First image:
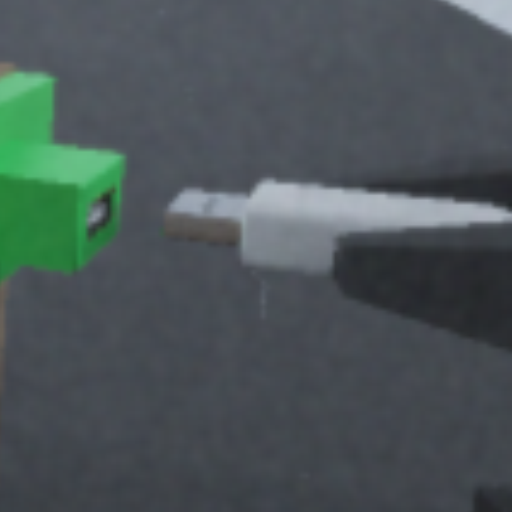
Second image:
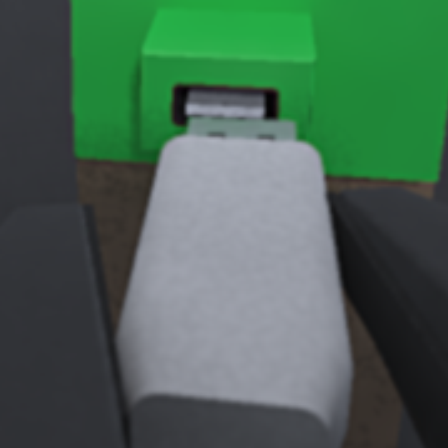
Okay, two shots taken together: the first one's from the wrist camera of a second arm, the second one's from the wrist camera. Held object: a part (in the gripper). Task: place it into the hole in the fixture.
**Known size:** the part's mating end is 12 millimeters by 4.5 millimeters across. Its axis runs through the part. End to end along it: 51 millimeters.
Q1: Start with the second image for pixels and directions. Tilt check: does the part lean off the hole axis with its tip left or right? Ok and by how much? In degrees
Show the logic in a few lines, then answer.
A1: Tip at [241, 136]
30 mm back along its center line: [234, 274]
If it were straight, that would be at [230, 280]
The difference has a component of 3.5 px right
At about 12.11 px/mm, that's 3.5 / 12.11 = 0.3 mm
Its back end leans asin(0.3 / 30) = 1° that way, so its tip points left
Answer: left, 1°

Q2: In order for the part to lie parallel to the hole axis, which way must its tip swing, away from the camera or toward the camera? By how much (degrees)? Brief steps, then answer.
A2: Tip at [241, 136]
30 mm back along its center line: [234, 274]
If it were straight, that would be at [230, 280]
The difference has a component of 7.0 px toward the camera
At about 10.16 px/mm, that's 7.0 / 10.16 = 0.7 mm
Its back end leans asin(0.7 / 30) = 1° that way, so its tip points away from the camera
Answer: toward, 1°

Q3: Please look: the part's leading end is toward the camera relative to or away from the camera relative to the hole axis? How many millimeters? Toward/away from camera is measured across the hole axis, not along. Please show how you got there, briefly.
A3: The second image: tip at [241, 136], hole at [224, 107]
The first image: tip at [172, 212], hole at [100, 212]
Let g be the gap along the axis, d the offset away from the second image's camera, and s the offset to the right in the second image
s ≈ 2.3 mm
In the second image it looks 3.1 mm out along the axis: 0.38 g + 0.92 d - 0.02 s = 3.1
In the first image it looks 11.0 mm out along the axis: 0.96 g + 0.07 d + 0.26 s = 11.0
Solving: g = 10.9 mm, d = -1.1 mm
Answer: toward, 1.1 mm

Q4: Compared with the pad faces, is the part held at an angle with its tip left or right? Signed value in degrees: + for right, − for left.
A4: 14

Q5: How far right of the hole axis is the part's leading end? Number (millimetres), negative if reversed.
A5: 2.3

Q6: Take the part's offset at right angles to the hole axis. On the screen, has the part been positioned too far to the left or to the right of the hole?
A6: It has been positioned too far to the right.
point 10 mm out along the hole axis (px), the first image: [162, 221]
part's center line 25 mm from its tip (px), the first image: [338, 232]
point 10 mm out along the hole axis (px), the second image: [220, 139]
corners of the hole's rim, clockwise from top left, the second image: [174, 85], [277, 90], [274, 129], [174, 123]
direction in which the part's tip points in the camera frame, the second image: [0.19, -0.35, 0.92]
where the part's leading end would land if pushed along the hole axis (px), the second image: [243, 101]
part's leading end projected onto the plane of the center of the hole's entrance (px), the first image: [105, 202]

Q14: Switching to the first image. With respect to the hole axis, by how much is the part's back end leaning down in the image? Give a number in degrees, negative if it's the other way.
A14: -1

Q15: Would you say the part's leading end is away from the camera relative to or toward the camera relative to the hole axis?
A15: away

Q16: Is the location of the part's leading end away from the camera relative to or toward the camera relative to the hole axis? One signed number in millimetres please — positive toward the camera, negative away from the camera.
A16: -2.0
